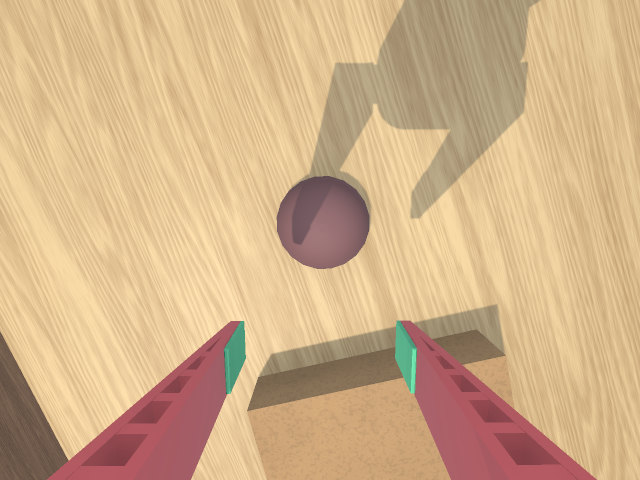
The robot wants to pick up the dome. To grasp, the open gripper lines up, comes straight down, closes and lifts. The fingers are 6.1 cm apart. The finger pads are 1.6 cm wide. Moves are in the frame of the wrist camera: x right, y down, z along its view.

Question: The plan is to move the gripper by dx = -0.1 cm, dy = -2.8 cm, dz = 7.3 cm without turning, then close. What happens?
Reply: It slips out of the fingers as they lift.

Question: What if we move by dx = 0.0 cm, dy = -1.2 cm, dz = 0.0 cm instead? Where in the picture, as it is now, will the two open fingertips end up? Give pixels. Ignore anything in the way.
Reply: (245, 309) and (395, 308)

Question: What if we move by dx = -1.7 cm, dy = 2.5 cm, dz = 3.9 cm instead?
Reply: (229, 364) and (345, 364)

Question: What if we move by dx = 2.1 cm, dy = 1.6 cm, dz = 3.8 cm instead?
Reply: (302, 348) and (419, 348)

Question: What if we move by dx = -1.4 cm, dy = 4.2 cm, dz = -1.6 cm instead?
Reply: (195, 471) and (365, 471)
